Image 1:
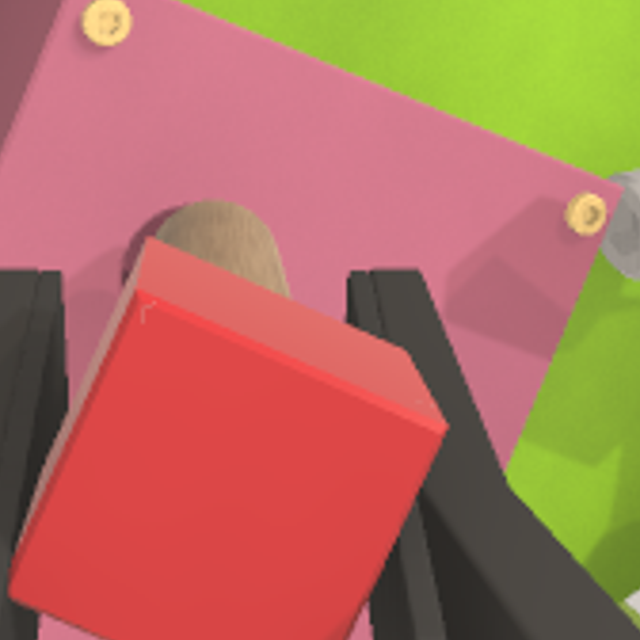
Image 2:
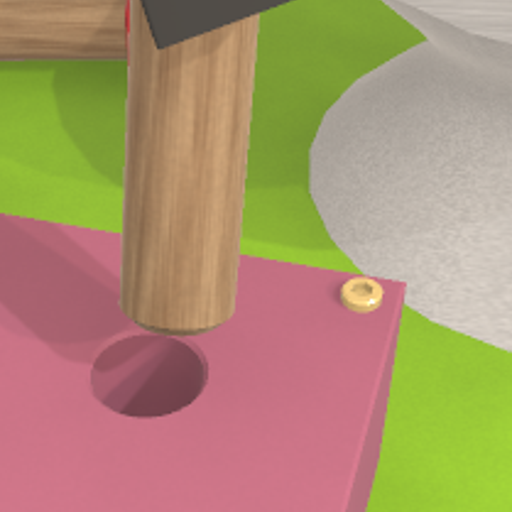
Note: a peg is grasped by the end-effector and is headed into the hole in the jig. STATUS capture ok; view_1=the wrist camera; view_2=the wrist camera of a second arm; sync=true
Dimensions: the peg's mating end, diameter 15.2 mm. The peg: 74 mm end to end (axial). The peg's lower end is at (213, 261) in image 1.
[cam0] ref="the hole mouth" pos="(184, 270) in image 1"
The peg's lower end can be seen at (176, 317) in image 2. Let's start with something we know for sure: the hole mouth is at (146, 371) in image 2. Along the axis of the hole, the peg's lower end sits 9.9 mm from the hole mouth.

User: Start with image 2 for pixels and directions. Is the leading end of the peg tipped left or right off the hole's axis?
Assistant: left
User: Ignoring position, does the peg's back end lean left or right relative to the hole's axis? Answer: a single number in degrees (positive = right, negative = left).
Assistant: 5
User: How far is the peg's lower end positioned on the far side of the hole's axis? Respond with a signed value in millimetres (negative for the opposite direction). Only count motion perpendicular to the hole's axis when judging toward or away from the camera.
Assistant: 0.1
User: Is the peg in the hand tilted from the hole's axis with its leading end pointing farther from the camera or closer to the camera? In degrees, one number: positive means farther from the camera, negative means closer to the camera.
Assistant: -21
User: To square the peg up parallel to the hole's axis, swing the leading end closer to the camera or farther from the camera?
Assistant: farther
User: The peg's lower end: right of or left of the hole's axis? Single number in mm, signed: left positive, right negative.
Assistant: -4.3
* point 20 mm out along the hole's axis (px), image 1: (244, 326)
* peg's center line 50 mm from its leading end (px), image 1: (218, 392)
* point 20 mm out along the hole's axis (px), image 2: (140, 263)
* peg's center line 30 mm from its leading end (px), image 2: (189, 90)
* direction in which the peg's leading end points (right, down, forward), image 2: [-0.01, 0.89, 0.45]
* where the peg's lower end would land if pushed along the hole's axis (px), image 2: (177, 369)
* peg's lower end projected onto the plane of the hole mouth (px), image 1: (185, 237)
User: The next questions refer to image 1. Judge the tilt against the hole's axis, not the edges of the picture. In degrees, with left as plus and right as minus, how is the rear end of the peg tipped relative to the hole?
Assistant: +20°
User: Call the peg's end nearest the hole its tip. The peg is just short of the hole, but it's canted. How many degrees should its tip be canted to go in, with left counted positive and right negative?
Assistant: +20°
